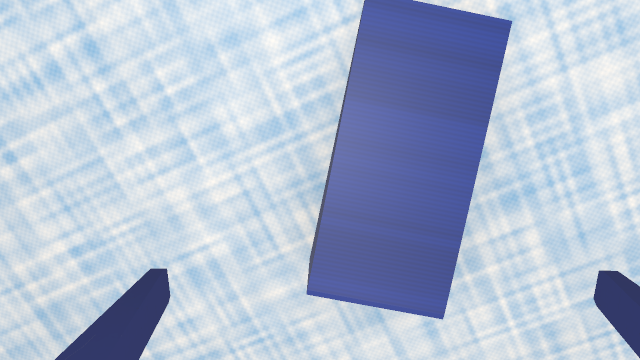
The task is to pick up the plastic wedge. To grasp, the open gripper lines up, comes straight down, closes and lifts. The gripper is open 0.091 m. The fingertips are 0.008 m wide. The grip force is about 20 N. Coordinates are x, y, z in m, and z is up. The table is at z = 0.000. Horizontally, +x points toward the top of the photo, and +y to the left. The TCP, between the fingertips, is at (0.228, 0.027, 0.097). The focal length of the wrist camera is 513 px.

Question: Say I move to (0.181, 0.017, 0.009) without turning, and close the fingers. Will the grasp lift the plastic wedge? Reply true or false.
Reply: true
